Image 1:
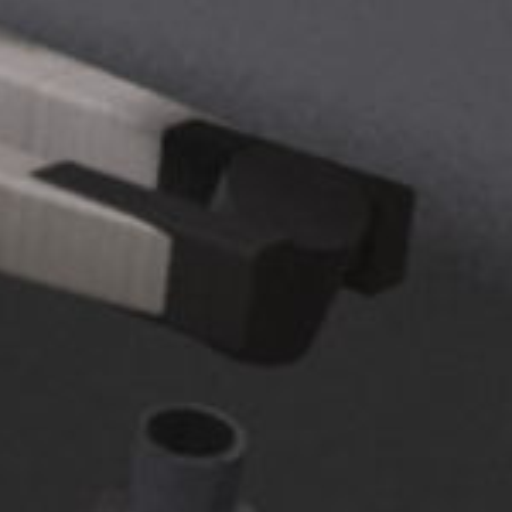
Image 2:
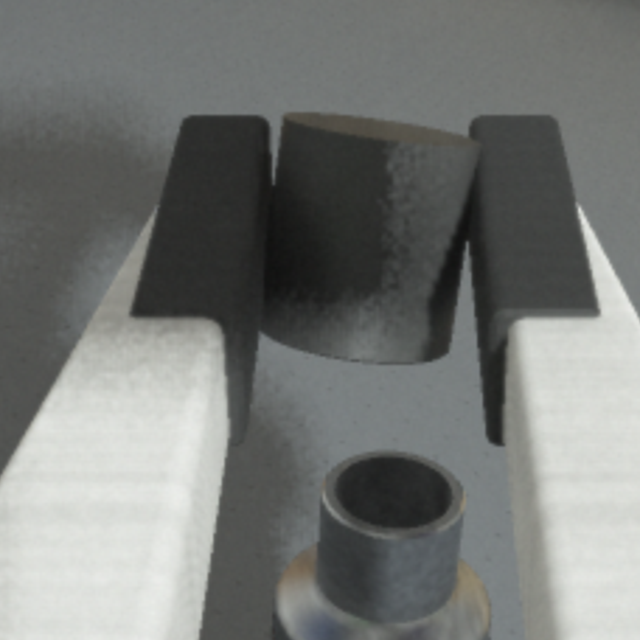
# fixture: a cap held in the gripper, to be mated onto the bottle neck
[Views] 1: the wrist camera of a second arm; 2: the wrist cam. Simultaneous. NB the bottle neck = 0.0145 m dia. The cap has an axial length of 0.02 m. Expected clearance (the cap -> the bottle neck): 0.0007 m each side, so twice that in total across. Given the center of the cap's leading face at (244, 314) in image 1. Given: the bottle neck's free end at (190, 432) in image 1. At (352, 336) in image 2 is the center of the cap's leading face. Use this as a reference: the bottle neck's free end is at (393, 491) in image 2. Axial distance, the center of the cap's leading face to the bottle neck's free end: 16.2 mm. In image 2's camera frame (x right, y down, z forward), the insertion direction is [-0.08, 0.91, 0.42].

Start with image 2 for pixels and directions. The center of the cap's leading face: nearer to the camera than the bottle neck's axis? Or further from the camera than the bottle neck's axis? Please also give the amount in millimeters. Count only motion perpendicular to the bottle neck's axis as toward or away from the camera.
Further, 2.0 mm

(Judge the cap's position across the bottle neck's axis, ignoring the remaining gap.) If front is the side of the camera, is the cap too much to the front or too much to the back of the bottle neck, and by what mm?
Too much to the back, 2.0 mm.

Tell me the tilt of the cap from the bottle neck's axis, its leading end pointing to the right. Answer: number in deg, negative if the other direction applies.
-3

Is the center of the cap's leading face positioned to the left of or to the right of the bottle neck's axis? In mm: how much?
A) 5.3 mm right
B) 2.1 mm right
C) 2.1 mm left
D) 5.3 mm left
D

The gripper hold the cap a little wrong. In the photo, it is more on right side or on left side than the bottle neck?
Left side

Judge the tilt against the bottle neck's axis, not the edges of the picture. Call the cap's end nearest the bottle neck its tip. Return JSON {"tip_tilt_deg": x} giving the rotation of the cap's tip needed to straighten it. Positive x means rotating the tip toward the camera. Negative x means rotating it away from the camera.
{"tip_tilt_deg": -17}

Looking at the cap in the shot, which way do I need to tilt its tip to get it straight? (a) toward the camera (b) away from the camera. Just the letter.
b

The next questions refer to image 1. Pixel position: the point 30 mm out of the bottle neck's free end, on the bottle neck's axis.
(221, 223)

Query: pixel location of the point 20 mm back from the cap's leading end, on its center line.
(296, 198)

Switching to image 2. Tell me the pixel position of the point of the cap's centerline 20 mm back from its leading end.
(381, 132)

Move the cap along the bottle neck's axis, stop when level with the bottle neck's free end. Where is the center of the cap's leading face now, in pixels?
(341, 474)

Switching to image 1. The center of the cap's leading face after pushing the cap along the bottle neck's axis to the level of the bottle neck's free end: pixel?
(228, 424)
